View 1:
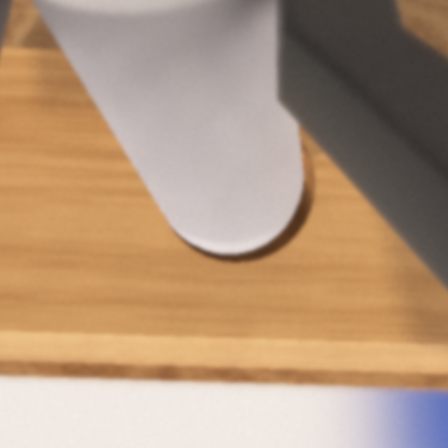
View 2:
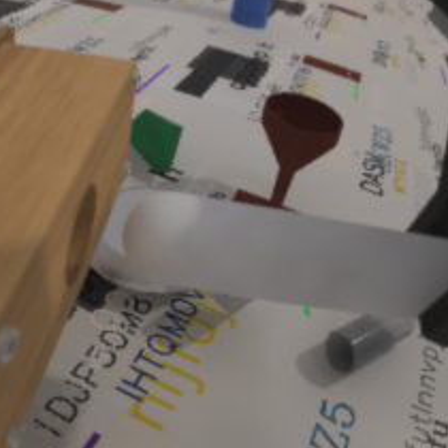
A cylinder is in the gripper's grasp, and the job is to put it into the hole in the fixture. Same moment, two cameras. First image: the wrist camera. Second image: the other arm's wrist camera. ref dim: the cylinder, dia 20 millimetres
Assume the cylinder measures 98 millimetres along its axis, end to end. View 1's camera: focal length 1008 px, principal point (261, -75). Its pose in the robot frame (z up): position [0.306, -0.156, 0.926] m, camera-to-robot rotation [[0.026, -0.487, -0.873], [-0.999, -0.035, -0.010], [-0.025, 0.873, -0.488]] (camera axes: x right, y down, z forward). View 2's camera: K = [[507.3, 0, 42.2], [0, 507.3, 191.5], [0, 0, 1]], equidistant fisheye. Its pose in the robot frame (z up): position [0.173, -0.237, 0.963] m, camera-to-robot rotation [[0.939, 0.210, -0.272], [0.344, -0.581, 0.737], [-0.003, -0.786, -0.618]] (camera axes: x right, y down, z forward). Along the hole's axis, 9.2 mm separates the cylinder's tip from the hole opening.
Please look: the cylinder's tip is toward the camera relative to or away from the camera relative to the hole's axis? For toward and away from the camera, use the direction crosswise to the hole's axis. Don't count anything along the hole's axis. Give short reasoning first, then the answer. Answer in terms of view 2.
View 2: tip at (123, 230), hole at (82, 235)
View 1: tip at (235, 194), hole at (237, 181)
Let g be the gap along the axis, d the offset away from view 2's camera, and s the offset downward in view 2
s ≈ -3.2 mm
In view 2 it looks 8.5 mm out along the axis: 0.98 g + 0.18 d = 8.5
In view 1 it looks -0.2 mm across the axis (right is positive): -0.72 d + 0.7 s = -0.2
Solving: g = 9.2 mm, d = -2.8 mm
Answer: Toward

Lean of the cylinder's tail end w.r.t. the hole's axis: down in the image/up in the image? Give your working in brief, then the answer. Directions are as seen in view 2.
Tip at (123, 230)
50 mm back along its center line: (339, 265)
If it were straight, that would be at (342, 279)
The difference has a component of 13.3 px up in the image
At about 4.58 px/mm, that's 13.3 / 4.58 = 2.9 mm
Its tail end leans asin(2.9 / 50) = 3° that way, so its tip points down in the image
Answer: Up

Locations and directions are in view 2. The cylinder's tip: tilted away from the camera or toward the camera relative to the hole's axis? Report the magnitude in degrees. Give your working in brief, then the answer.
Tip at (123, 230)
50 mm back along its center line: (339, 265)
If it were straight, that would be at (342, 279)
The difference has a component of 5.3 px away from the camera
At about 1.41 px/mm, that's 5.3 / 1.41 = 3.8 mm
Its tail end leans asin(3.8 / 50) = 4° that way, so its tip points toward the camera
Answer: Toward, 4°
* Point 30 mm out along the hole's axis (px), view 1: (238, 119)
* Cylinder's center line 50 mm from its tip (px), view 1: (190, 62)
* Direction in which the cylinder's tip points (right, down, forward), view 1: [0.07, 0.50, 0.87]
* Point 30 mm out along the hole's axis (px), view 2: (212, 266)
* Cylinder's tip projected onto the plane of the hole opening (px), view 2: (83, 220)
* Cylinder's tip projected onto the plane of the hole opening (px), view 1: (235, 210)

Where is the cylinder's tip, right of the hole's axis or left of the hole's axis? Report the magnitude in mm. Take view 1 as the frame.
Left, 0.2 mm
